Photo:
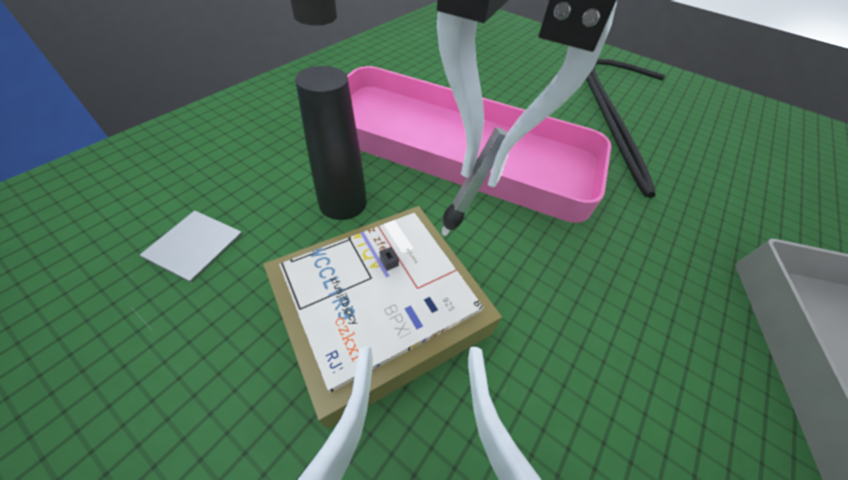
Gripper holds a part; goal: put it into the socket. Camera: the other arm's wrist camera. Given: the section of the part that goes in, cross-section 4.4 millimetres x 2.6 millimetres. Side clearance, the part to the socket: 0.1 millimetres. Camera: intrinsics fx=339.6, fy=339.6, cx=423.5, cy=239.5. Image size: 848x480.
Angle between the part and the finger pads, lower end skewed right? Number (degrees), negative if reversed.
-12

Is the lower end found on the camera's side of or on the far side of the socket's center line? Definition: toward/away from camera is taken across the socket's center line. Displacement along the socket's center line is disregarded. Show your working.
Lower end at [443, 233], socket at [389, 255]
Gap along the axis ≈ 9.7 mm
Pushed straight in, it lands at [441, 243]
Its miss has a component of 16.0 px away from the camera
Scale that way ≈ 1.38 px/mm
Offset = 16.0 / 1.38 = 11.6 mm
So: Far side

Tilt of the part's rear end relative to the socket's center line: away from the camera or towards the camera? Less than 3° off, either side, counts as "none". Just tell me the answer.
Away
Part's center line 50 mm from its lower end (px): [487, 158]
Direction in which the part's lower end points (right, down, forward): [-0.39, 0.72, 0.58]
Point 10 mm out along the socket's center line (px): [388, 244]
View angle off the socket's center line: 35°
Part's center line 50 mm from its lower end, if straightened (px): [456, 164]
